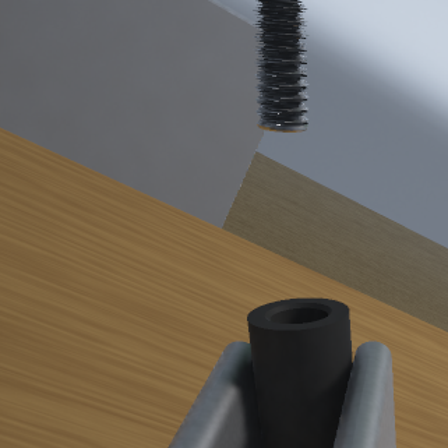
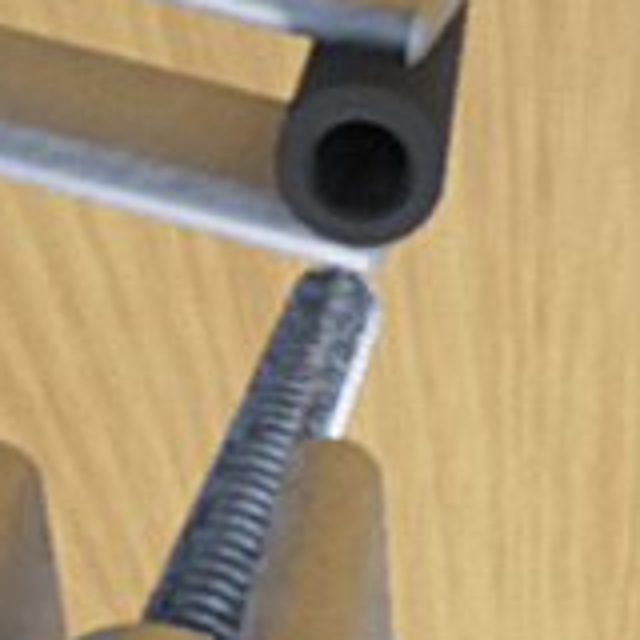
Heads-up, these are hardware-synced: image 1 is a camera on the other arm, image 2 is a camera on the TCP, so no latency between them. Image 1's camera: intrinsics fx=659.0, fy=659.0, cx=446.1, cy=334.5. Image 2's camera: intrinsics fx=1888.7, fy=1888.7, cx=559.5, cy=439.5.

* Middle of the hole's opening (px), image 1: (298, 312)
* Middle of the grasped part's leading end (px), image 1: (282, 128)
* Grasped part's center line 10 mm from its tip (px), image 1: (280, 32)
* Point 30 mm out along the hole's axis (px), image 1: (274, 54)
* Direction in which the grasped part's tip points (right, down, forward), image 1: [-0.09, 0.89, 0.44]
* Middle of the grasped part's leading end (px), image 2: (336, 302)
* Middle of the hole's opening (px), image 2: (359, 168)
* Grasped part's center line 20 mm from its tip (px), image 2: (260, 487)
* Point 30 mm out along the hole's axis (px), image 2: (314, 357)
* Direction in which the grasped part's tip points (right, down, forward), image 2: [0.11, -0.56, 0.82]
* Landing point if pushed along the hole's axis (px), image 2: (367, 170)
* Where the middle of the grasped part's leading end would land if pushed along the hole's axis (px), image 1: (299, 311)
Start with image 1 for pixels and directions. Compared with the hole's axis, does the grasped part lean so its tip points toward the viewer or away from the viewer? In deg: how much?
Away, 6°
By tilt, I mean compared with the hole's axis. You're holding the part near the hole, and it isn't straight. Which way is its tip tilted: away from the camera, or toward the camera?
away
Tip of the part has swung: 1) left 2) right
1
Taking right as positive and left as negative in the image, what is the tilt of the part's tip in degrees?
-4°
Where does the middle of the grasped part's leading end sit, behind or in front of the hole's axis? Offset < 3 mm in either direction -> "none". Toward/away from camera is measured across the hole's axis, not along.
none
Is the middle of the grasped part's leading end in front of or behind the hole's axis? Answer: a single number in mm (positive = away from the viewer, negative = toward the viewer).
+1
